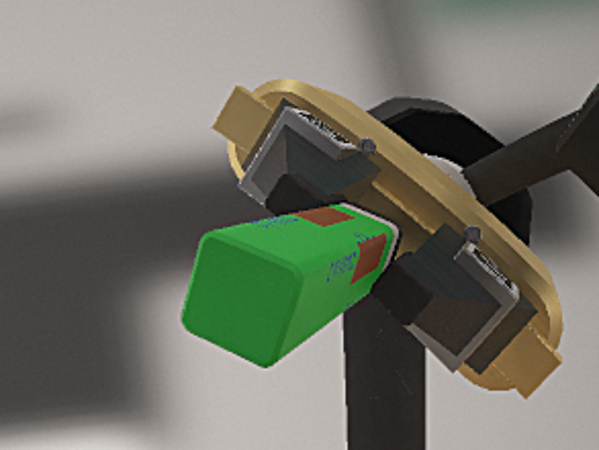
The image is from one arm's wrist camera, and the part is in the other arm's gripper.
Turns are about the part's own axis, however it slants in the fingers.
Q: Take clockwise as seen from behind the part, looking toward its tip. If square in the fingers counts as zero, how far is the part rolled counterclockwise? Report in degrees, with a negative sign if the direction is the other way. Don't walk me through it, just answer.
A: -17
